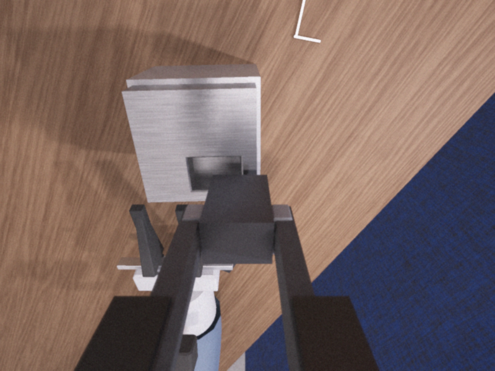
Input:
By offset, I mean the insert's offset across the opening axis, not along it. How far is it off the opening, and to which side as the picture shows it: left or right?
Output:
18.4 mm to the right
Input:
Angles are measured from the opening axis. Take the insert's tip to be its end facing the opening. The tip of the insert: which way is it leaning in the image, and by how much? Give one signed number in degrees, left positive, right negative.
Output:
-2°
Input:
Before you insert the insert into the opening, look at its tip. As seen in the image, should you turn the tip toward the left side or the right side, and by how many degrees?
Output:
The left side, 2 degrees
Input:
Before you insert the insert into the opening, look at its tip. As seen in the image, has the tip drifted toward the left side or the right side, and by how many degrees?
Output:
The right side, 2 degrees
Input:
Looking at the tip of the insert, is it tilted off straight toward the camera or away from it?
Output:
Away
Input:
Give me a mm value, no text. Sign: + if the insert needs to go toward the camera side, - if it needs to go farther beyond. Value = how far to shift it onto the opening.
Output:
5.8
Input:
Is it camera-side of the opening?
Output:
No.
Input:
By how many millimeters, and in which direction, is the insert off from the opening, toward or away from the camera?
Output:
5.8 mm away from the camera
